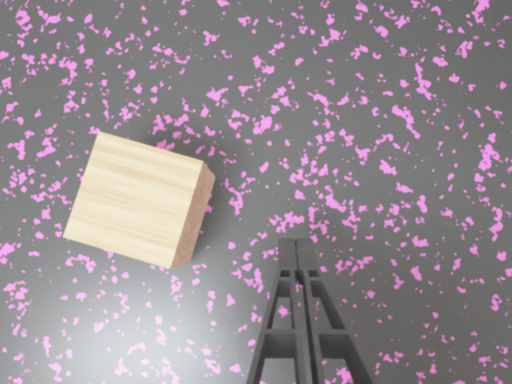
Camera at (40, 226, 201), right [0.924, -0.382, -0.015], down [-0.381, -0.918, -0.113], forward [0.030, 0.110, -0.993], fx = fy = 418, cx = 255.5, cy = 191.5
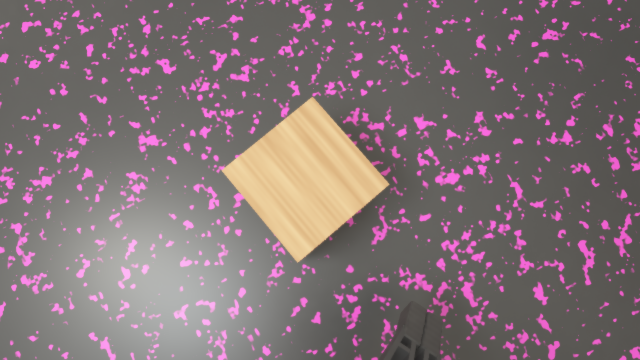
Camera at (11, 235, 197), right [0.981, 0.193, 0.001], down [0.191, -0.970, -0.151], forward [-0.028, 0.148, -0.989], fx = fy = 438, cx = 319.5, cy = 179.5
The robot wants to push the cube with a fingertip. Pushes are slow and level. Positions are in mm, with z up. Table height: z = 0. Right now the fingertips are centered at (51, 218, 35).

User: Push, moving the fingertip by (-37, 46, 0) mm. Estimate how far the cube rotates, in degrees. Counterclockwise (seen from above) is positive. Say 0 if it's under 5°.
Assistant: 21

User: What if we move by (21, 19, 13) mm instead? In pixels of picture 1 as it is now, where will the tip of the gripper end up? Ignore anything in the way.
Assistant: (329, 175)

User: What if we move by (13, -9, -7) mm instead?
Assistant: (331, 252)

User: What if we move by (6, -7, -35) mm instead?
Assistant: (306, 254)

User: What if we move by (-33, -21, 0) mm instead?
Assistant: (237, 328)
